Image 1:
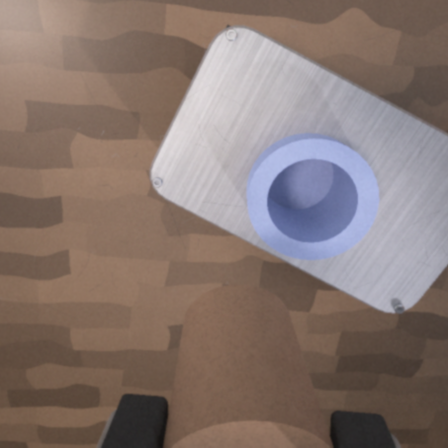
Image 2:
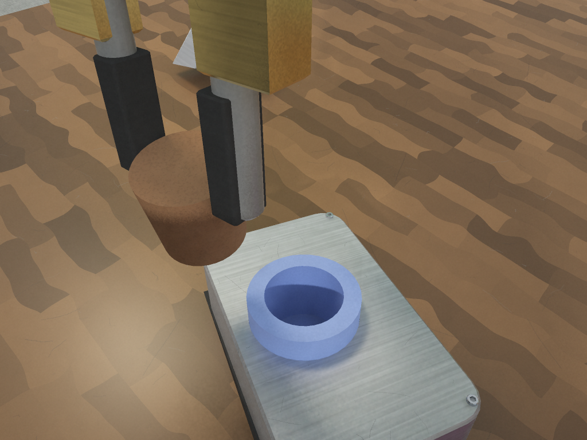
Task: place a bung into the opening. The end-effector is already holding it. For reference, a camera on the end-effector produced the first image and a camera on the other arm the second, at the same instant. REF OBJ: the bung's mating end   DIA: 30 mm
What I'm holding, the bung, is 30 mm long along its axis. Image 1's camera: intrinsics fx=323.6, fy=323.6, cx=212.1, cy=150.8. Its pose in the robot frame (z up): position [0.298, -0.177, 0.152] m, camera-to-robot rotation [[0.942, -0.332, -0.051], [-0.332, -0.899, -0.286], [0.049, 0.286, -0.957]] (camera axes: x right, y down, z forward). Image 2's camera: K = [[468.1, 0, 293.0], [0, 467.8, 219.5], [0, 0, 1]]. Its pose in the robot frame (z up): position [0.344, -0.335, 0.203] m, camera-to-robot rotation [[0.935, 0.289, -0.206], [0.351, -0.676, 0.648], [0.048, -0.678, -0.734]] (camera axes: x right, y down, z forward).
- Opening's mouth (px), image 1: [311, 202]
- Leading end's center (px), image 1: [237, 325]
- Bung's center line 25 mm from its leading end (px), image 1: [245, 438]
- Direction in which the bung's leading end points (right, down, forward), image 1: [0.00, -0.38, 0.92]
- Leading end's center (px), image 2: [205, 231]
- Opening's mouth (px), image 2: [303, 294]
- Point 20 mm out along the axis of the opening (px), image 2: [304, 256]
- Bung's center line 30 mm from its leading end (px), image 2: [184, 166]
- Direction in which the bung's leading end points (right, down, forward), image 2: [0.06, 0.64, 0.76]
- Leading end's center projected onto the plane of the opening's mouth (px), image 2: [216, 297]
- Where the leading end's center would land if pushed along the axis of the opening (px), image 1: [238, 257]
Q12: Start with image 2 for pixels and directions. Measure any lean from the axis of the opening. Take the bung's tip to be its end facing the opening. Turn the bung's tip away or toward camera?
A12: toward
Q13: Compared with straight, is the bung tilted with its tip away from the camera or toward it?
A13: It's tilted with its tip away from the camera.
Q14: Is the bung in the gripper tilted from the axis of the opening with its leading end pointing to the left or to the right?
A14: Right
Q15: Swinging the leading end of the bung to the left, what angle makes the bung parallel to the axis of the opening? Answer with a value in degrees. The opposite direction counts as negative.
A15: 4
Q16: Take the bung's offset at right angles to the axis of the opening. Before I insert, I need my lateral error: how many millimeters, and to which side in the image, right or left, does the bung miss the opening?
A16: 33 mm, left
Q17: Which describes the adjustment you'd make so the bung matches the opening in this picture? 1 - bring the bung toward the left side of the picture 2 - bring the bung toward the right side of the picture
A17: 2
